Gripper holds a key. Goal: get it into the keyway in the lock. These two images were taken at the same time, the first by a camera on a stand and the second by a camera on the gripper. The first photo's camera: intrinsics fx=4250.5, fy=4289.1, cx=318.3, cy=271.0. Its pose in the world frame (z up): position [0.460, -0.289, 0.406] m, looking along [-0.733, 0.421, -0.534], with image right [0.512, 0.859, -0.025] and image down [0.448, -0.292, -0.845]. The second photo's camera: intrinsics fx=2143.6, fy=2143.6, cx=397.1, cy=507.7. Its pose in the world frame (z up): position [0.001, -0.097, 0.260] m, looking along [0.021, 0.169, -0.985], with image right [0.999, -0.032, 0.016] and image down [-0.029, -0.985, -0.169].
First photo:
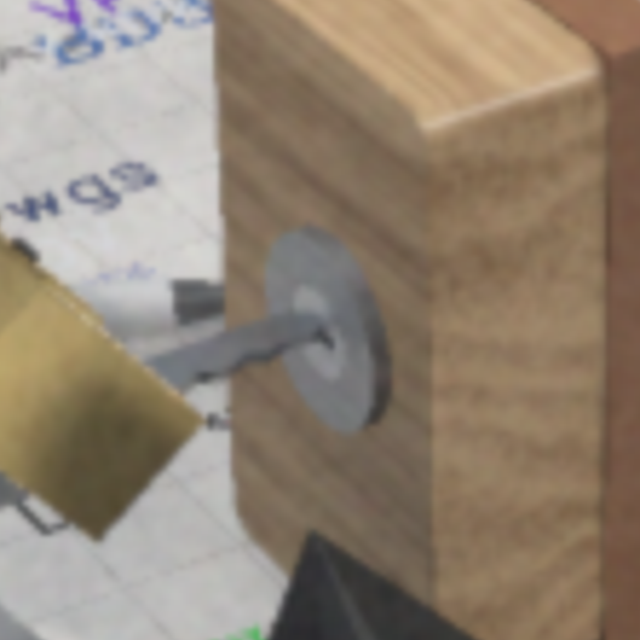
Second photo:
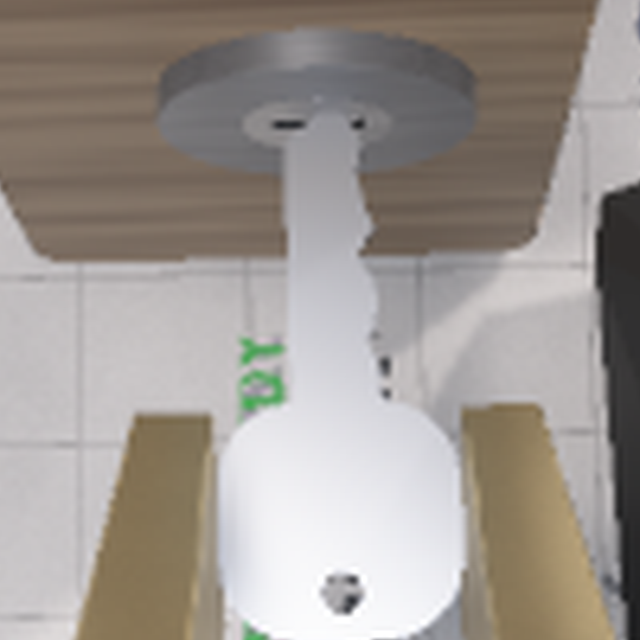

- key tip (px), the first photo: (320,322)
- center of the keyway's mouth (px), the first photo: (318,332)
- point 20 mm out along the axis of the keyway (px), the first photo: (201,373)
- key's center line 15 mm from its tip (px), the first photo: (233,352)
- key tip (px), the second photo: (329,116)
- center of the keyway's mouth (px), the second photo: (317,124)
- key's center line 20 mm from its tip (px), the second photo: (334,316)
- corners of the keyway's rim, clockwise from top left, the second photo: (270,121), (363,119), (363,127), (271,129)
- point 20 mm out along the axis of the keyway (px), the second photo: (323,322)
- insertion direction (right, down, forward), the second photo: [-0.03, -0.99, 0.17]
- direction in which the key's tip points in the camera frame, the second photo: [-0.03, -0.99, 0.17]
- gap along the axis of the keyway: 0 mm
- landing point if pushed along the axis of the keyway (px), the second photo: (329,115)
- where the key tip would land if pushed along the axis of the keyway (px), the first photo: (321,322)
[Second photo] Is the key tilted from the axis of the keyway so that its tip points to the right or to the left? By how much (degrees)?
0 deg
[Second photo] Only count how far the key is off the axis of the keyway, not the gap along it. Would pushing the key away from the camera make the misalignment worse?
No
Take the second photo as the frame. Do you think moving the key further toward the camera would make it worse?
Yes
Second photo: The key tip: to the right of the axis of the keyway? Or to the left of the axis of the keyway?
right
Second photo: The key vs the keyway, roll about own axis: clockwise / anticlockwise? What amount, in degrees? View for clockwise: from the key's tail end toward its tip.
Unclear from this view: probably between 11 deg clockwise and 17 deg anticlockwise. A closer look or another angle would help.
